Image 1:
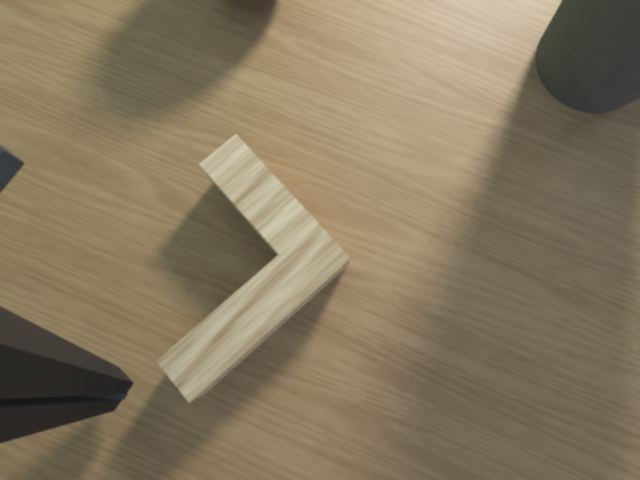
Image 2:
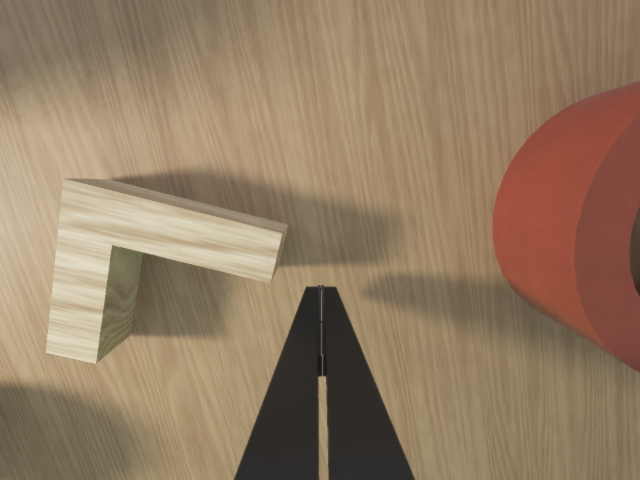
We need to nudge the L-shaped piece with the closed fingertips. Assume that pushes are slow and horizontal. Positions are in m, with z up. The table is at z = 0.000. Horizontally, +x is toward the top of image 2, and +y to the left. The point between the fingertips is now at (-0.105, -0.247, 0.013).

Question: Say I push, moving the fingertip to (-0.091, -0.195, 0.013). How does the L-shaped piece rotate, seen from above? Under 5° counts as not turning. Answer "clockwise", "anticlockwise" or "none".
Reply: none

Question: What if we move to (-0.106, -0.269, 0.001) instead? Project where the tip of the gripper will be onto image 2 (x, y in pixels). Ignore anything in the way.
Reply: (366, 287)

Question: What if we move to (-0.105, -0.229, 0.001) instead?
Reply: (284, 285)
